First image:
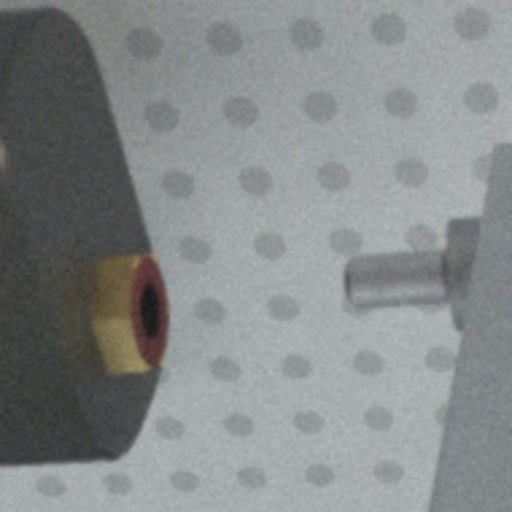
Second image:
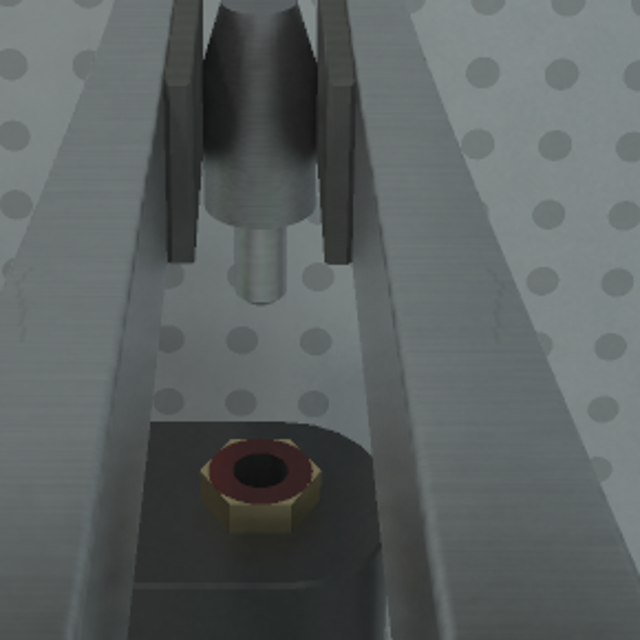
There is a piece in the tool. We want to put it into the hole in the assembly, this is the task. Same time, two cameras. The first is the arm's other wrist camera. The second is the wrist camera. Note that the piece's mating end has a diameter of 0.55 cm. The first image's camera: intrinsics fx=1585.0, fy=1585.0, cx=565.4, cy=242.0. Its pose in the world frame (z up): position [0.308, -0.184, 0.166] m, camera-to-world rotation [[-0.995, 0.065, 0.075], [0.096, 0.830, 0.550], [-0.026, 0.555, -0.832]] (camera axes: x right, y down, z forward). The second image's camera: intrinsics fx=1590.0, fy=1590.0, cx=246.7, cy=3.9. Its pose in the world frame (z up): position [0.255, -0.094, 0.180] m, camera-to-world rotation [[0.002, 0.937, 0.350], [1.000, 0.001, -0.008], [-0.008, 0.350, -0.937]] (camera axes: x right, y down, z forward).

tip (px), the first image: (348, 283)
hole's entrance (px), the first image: (150, 311)
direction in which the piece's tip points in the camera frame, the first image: [-0.99, 0.07, 0.08]
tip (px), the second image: (261, 295)
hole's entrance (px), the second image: (260, 470)
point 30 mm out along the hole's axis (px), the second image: (260, 223)
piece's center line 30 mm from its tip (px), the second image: (259, 30)
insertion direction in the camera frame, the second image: [0.00, 0.94, 0.35]
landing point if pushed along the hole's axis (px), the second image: (260, 454)
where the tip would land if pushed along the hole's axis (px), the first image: (157, 295)
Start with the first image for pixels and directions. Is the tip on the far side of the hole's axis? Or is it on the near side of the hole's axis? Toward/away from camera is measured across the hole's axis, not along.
far side
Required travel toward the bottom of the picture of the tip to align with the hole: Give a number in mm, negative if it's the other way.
+1.6
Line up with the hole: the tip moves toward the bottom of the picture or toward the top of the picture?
down
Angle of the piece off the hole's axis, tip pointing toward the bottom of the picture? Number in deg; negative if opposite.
0
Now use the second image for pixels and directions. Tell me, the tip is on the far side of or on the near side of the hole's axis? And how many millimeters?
far side, 2.8 mm
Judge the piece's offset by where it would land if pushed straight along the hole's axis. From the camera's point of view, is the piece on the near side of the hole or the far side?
The far side.
